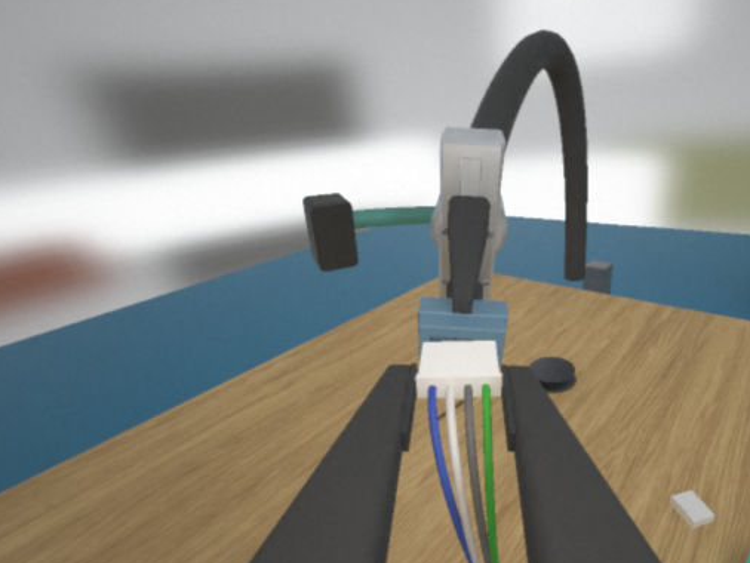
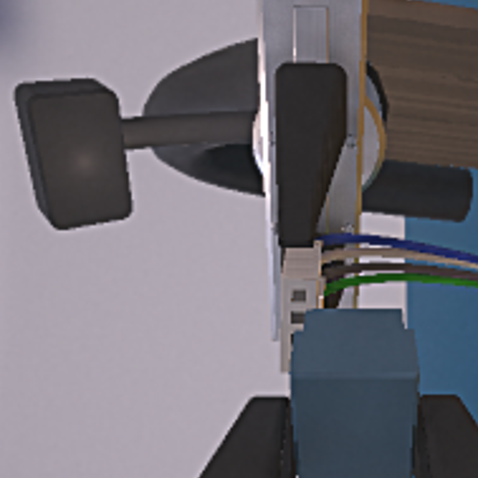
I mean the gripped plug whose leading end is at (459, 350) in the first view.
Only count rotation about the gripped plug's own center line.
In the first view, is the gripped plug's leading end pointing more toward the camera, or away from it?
away
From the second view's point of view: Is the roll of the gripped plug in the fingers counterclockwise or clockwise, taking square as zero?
clockwise
